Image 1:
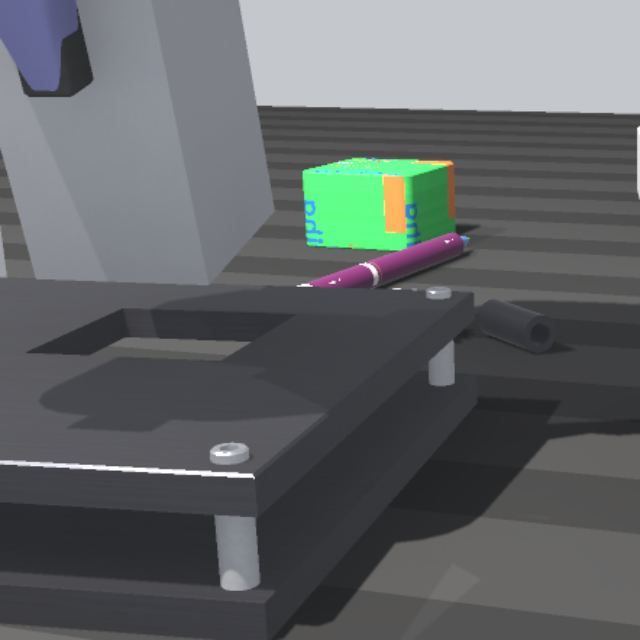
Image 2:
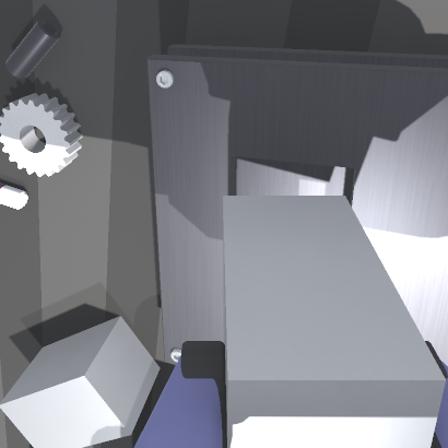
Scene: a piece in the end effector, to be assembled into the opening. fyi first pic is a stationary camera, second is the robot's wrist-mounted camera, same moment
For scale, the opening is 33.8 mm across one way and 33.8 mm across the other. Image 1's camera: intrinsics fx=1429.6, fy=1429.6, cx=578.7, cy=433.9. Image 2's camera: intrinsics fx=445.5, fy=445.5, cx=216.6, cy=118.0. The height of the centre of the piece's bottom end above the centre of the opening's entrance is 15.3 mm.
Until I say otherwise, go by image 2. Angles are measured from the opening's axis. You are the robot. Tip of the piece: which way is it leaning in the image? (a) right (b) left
b

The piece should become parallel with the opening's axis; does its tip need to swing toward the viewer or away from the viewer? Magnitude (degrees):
toward, 2°

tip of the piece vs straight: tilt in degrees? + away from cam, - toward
+2°

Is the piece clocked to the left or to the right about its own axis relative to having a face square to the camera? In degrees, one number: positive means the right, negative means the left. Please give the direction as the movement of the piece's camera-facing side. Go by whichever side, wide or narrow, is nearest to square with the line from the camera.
13

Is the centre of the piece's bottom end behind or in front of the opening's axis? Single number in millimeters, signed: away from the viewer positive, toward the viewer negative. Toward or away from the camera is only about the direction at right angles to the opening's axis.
0.0

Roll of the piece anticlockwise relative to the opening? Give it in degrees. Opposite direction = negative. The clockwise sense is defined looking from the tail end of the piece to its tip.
0

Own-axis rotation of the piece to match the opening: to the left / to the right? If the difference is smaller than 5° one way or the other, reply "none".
none
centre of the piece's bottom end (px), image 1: (160, 243)
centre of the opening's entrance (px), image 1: (167, 332)
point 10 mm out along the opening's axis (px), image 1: (162, 274)
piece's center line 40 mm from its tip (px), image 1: (107, 4)
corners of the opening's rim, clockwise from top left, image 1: (24, 352), (122, 308), (297, 314), (220, 360)
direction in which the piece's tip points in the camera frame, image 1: [0.05, 0.85, 0.53]
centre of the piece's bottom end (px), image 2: (281, 247)
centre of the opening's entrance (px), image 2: (288, 215)
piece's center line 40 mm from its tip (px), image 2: (313, 389)
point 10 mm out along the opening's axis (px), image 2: (284, 235)
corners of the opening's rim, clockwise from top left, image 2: (231, 156), (356, 168), (344, 274), (230, 256)
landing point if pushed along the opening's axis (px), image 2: (287, 215)
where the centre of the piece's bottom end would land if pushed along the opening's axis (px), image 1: (168, 332)

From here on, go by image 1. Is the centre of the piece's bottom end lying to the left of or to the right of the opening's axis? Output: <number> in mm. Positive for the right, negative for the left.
0.1
